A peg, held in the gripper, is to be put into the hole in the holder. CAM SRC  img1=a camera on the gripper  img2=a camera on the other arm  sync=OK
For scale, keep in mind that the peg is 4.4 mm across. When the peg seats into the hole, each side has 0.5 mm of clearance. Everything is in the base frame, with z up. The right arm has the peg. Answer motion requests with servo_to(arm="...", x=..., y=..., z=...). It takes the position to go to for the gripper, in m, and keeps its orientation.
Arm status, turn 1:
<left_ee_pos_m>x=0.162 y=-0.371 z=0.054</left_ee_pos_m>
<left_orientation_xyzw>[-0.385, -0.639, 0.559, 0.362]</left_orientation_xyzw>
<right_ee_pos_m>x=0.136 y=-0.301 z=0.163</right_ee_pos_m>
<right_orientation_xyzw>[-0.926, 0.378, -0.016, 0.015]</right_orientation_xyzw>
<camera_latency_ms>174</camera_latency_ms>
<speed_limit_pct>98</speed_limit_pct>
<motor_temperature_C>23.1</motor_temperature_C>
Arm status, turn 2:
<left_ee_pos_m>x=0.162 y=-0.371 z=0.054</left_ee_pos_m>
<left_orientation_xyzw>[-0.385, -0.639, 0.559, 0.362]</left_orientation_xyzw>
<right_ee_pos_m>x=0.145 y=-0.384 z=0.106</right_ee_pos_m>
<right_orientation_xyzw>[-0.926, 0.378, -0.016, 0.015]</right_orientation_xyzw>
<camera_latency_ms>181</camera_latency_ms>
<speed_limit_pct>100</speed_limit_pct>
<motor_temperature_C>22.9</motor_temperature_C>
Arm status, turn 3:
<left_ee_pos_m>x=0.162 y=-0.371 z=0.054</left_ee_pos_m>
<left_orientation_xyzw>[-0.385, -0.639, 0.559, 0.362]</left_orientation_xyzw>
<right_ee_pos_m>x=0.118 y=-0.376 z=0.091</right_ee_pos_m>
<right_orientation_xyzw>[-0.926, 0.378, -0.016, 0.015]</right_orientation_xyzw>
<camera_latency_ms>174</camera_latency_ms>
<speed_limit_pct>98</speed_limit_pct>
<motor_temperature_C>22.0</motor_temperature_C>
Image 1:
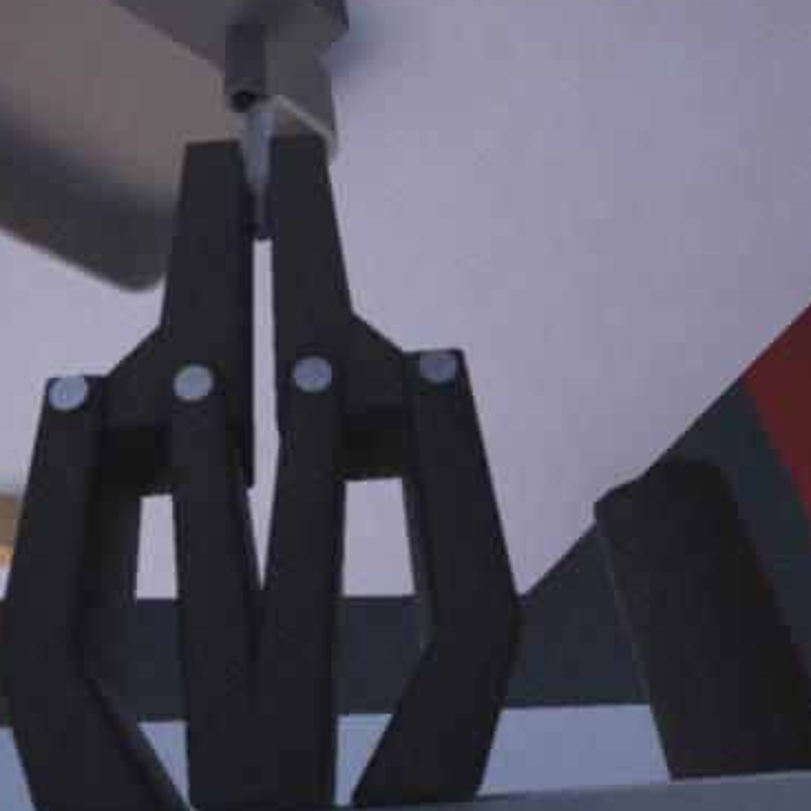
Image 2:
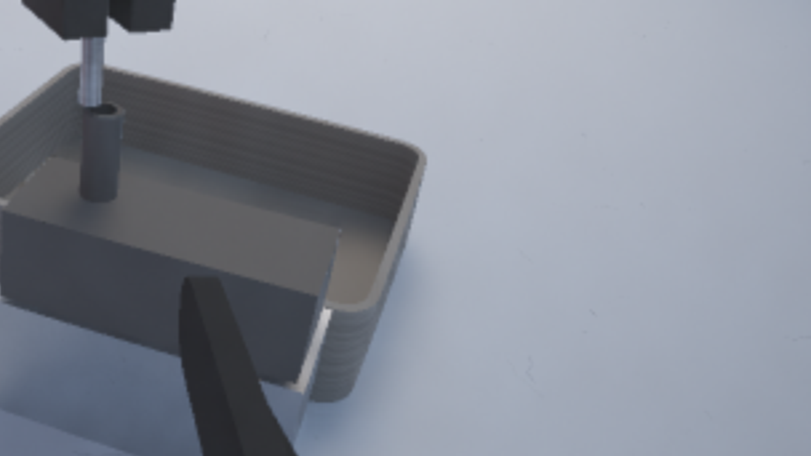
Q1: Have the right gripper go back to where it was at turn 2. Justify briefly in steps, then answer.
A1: Now at x=0.118 y=-0.376 z=0.091
Move by x=0.027 y=-0.008 z=0.015
x: 0.118 + 0.027 = 0.145
y: -0.376 - 0.008 = -0.384
z: 0.091 + 0.015 = 0.106
Final answer: servo_to(arm="right", x=0.145, y=-0.384, z=0.106)

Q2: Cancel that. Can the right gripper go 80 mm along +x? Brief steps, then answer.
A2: Now at x=0.118 y=-0.376 z=0.091
Move by x=0.080 y=0.000 z=0.000
x: 0.118 + 0.080 = 0.198
y: -0.376 + 0.000 = -0.376
z: 0.091 + 0.000 = 0.091
Final answer: servo_to(arm="right", x=0.198, y=-0.376, z=0.091)

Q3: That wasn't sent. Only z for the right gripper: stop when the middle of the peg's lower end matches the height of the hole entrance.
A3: servo_to(arm="right", x=0.118, y=-0.376, z=0.091)
